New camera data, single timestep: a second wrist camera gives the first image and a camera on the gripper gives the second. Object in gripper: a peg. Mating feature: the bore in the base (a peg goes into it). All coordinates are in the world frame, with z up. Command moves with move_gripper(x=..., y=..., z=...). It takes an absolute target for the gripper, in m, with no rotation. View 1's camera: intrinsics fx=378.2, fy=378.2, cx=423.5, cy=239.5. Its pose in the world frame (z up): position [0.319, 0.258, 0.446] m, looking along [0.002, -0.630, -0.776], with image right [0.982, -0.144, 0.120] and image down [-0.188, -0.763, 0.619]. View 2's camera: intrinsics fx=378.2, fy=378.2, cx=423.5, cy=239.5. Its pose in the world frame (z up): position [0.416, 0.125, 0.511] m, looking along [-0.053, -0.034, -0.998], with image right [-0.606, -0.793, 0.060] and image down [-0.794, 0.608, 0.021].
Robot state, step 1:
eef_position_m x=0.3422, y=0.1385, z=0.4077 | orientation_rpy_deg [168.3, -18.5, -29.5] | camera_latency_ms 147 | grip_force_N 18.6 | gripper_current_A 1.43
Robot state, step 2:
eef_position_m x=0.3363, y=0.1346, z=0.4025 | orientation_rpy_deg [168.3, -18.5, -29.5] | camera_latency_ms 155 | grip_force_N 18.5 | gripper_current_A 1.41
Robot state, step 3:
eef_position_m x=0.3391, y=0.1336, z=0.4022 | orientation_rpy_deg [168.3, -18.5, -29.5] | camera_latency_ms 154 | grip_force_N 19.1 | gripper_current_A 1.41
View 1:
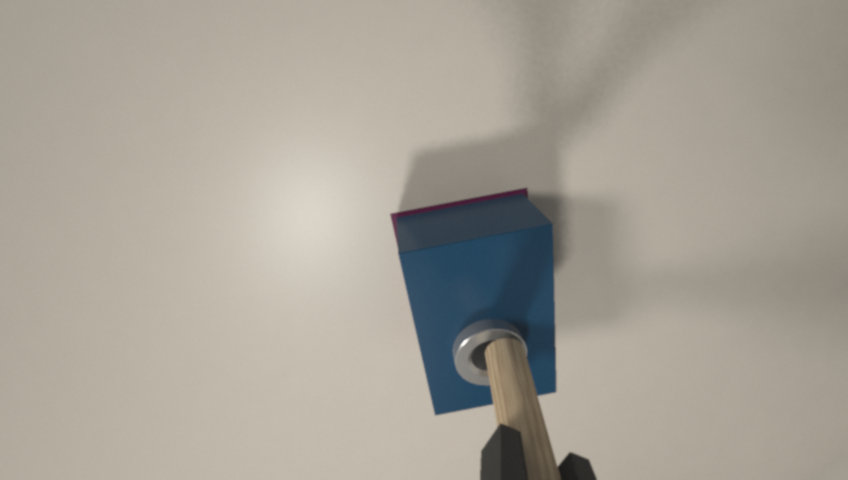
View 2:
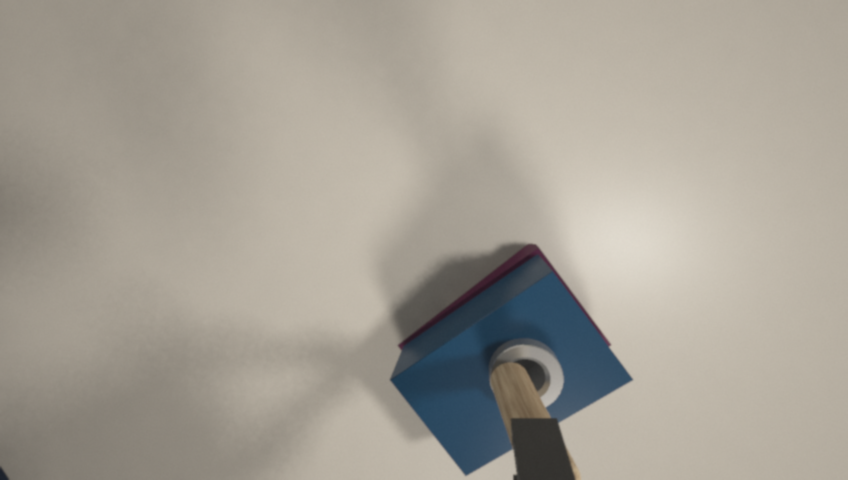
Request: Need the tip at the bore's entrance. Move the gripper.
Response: move_gripper(x=0.3339, y=0.1282, z=0.4025)

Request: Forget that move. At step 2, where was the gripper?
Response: x=0.3363, y=0.1346, z=0.4025

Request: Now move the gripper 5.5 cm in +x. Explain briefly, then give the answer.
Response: Now at x=0.3391, y=0.1336, z=0.4022
Move by x=0.0550, y=0.0000, z=0.0000
x: 0.3391 + 0.0550 = 0.3941
y: 0.1336 + 0.0000 = 0.1336
z: 0.4022 + 0.0000 = 0.4022
Answer: move_gripper(x=0.3941, y=0.1336, z=0.4022)
